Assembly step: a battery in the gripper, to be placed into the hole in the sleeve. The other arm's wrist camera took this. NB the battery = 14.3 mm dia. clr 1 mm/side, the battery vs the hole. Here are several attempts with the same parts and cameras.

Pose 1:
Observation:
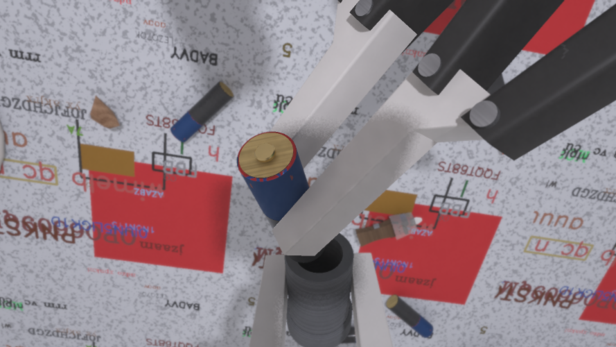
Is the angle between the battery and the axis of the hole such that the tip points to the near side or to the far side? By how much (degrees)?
Far side, 15.2 degrees
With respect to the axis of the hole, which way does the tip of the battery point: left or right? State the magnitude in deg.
Right, 9.2 degrees
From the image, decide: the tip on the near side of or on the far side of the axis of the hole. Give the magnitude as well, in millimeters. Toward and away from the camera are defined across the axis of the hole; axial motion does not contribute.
Far side, 1 mm
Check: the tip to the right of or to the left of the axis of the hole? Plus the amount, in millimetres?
Left, 5 mm
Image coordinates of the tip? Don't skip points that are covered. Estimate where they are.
(305, 242)
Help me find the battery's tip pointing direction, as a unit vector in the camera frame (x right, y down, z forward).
[0.17, 0.55, 0.82]
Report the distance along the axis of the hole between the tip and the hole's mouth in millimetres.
4 mm

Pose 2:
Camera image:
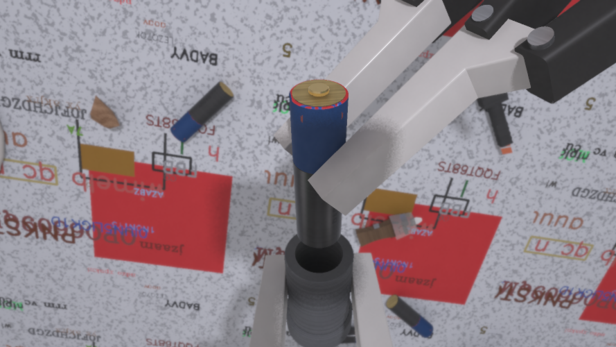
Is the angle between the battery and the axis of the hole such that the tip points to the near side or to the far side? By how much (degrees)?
0.0 degrees
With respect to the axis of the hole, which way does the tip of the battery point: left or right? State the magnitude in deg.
0.0 degrees
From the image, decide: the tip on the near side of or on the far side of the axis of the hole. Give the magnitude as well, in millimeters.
0 mm
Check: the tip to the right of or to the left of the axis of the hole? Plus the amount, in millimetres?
0 mm
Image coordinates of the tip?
(318, 231)
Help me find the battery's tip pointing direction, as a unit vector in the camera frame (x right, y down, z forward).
[0.02, 0.76, 0.65]
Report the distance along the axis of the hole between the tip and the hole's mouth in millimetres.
11 mm

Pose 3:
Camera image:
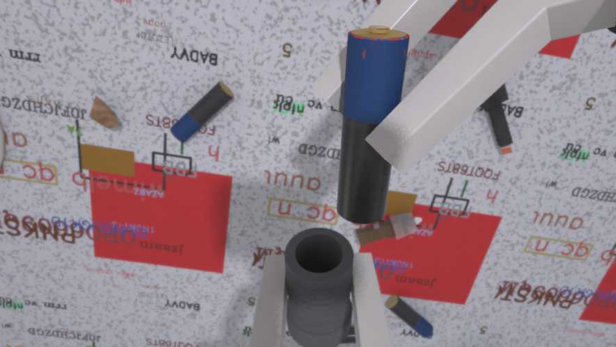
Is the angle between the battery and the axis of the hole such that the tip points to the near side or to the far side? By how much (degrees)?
Near side, 11.5 degrees
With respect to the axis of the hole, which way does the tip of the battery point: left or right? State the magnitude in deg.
Left, 1.0 degrees
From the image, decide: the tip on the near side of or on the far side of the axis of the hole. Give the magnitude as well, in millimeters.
Near side, 2 mm
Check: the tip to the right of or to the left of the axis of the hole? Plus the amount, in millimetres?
Right, 13 mm
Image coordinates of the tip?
(360, 210)
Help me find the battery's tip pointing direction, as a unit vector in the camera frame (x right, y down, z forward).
[-0.02, 0.87, 0.49]
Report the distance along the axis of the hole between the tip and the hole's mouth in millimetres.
24 mm

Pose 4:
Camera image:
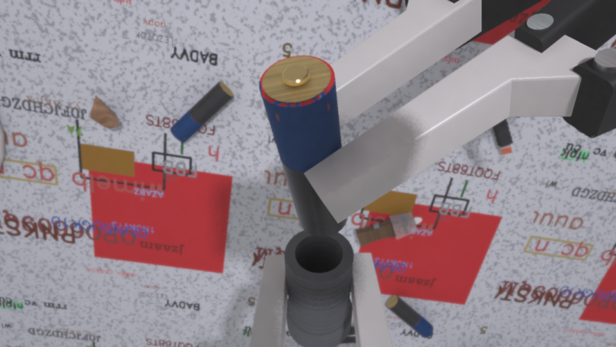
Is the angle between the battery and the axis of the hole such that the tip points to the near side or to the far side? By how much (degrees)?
Far side, 12.9 degrees
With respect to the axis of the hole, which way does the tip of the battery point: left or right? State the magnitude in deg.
Right, 6.1 degrees
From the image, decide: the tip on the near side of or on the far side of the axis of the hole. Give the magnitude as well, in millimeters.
Near side, 6 mm
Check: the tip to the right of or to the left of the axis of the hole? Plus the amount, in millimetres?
Right, 1 mm
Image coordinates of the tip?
(323, 215)
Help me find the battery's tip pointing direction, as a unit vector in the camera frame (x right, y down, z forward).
[0.13, 0.59, 0.80]
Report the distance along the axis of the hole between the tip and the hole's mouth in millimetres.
25 mm

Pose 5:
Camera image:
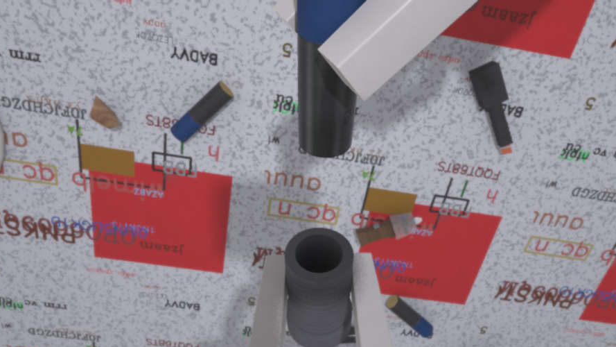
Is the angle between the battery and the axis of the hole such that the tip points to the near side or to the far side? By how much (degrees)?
Far side, 3.3 degrees
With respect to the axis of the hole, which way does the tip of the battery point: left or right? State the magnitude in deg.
Left, 1.8 degrees
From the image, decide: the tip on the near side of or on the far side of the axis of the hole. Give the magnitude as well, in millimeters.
Far side, 1 mm
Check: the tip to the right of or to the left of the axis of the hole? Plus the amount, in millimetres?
Right, 2 mm
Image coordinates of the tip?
(324, 141)
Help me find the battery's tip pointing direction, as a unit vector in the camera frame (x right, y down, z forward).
[-0.01, 0.72, 0.70]
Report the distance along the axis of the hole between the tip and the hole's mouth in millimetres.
46 mm

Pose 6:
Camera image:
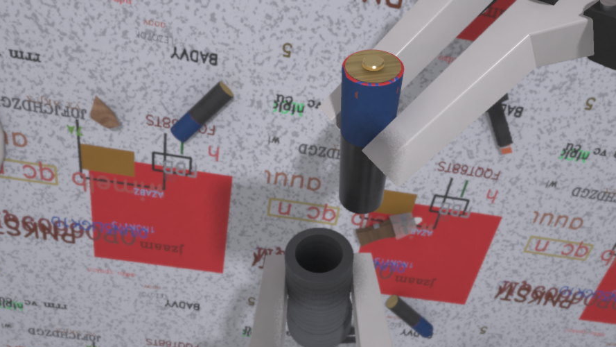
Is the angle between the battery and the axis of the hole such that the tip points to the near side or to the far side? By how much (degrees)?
Far side, 9.1 degrees
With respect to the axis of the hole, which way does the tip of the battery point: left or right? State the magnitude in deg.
Right, 0.7 degrees
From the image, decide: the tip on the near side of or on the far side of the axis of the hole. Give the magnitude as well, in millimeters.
Far side, 10 mm
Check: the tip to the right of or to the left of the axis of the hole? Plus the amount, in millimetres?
Right, 13 mm
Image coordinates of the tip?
(360, 196)
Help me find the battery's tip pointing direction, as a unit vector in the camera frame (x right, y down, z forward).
[0.04, 0.65, 0.76]
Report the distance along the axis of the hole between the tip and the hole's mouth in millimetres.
18 mm

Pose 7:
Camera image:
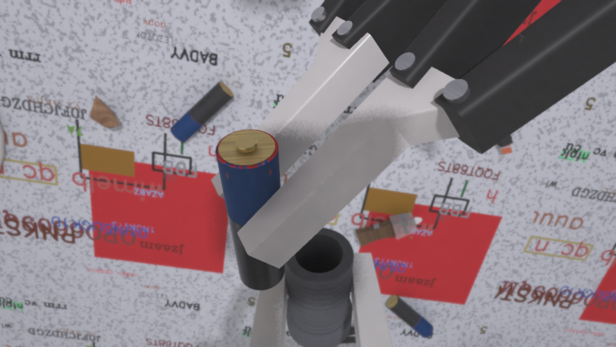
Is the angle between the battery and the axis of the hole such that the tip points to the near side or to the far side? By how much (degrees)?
Far side, 2.3 degrees
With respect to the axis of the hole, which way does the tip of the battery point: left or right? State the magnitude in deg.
Left, 1.4 degrees
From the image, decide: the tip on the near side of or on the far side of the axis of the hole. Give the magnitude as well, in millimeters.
Near side, 8 mm
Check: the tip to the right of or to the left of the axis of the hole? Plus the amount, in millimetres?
Left, 19 mm
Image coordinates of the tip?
(262, 270)
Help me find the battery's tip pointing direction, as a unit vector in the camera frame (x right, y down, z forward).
[-0.01, 0.73, 0.68]
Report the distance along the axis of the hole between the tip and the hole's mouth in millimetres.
4 mm
